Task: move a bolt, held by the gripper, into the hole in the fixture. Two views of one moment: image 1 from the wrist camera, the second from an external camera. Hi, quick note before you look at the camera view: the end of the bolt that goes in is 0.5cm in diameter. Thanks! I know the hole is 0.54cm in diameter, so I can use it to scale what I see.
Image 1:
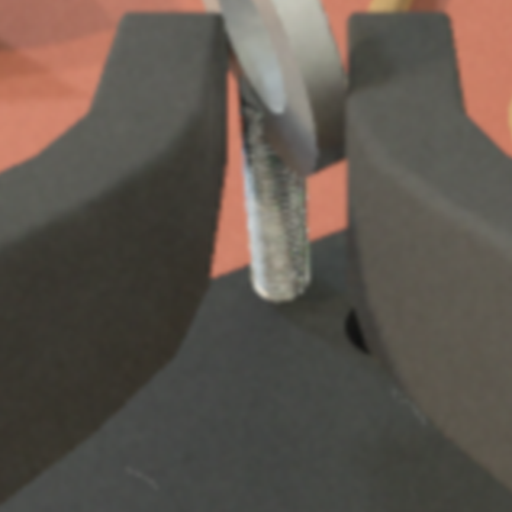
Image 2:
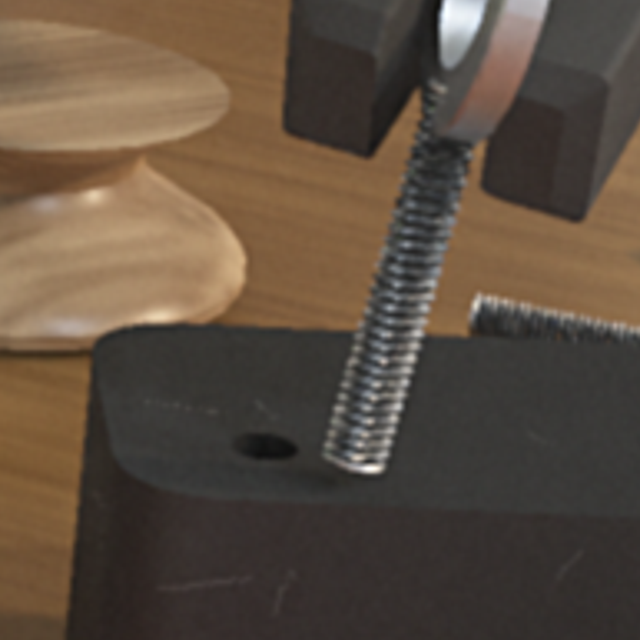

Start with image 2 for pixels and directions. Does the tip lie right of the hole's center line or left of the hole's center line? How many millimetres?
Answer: Right, 7.0 mm
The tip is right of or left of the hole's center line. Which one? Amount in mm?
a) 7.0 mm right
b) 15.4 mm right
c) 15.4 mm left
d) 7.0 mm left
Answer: a
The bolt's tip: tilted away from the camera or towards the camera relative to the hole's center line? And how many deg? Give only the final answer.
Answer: Towards, 8°
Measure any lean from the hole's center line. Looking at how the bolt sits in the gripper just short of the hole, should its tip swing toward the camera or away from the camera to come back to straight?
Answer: Its tip should swing 8° away from the camera.
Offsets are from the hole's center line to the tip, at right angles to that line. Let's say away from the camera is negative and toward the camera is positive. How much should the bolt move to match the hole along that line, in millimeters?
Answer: -5.6 mm
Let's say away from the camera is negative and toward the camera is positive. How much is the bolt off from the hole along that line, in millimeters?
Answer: +5.6 mm
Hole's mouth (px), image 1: (376, 328)
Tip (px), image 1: (281, 275)
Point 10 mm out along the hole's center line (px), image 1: (388, 252)
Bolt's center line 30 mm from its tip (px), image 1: (269, 73)
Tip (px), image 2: (352, 462)
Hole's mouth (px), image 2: (263, 446)
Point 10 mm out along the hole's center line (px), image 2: (279, 325)
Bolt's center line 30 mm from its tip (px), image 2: (465, 70)
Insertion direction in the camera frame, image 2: [-0.06, 0.85, 0.52]
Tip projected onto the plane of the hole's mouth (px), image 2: (349, 485)
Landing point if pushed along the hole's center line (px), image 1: (279, 289)
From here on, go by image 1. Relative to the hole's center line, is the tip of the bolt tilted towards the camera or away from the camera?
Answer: Away
